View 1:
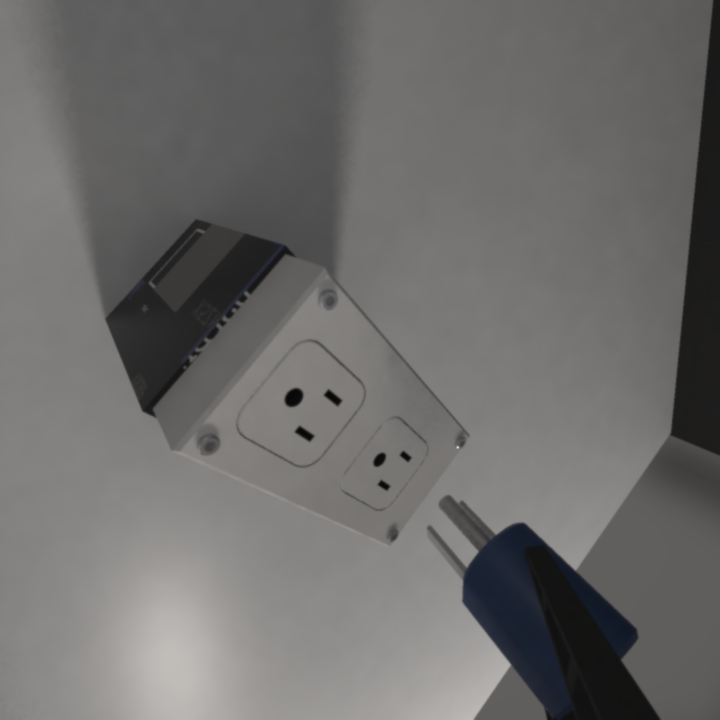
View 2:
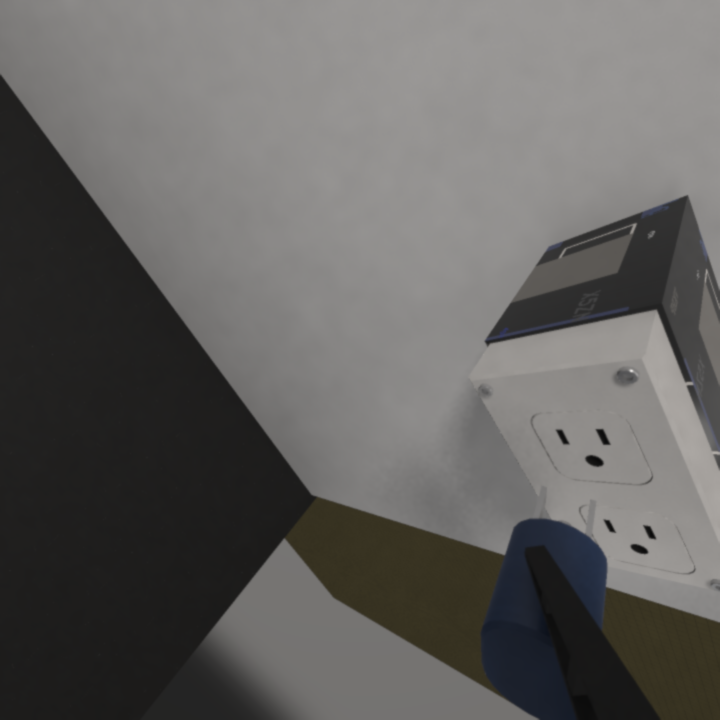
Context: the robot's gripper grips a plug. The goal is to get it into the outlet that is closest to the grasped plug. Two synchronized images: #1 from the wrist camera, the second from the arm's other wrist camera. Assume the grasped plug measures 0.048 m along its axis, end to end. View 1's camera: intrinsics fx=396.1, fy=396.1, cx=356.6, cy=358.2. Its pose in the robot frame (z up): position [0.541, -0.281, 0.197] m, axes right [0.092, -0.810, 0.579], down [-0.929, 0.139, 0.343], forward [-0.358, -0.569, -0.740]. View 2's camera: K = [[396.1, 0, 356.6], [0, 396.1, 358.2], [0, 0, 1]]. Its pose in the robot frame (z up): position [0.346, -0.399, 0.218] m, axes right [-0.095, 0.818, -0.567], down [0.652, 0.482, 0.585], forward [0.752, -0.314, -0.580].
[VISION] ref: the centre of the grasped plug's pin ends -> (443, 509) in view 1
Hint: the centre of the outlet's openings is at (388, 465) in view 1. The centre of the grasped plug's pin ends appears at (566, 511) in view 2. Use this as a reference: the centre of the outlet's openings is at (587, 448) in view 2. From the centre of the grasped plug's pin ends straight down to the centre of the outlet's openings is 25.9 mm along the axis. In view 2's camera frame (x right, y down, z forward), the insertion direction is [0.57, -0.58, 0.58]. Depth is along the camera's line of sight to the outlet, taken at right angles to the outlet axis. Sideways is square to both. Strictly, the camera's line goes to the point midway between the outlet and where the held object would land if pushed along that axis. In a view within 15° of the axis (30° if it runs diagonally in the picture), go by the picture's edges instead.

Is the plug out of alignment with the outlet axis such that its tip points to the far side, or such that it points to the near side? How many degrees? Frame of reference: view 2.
9° to the far side
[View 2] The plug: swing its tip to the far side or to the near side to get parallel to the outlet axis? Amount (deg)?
9° to the near side
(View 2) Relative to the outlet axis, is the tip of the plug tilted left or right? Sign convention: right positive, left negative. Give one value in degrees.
-4
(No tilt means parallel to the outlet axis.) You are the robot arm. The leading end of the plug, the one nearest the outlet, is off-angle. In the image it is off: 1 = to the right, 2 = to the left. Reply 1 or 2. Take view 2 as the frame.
2
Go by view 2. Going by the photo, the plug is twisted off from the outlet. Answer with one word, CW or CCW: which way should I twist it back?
CCW
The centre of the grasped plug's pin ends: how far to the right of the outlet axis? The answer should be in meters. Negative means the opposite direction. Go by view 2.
-0.0004
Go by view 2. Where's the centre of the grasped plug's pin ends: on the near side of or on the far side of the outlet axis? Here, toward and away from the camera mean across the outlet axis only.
far side
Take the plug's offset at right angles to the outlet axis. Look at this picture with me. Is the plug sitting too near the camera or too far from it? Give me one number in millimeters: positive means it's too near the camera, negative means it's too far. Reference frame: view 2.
-1.1 mm
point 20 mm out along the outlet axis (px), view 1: (429, 500)
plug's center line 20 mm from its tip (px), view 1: (495, 567)
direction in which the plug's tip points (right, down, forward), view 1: [-0.54, -0.50, 0.68]
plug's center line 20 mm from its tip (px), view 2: (554, 568)
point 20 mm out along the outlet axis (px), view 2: (573, 494)
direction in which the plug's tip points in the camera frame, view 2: [0.52, -0.48, 0.71]
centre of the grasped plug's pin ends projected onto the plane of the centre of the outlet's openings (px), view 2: (586, 449)
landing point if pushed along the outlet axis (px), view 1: (388, 463)
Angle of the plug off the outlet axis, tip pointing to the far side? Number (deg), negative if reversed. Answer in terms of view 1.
-6
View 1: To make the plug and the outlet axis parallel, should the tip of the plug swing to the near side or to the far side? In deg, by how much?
6° to the far side
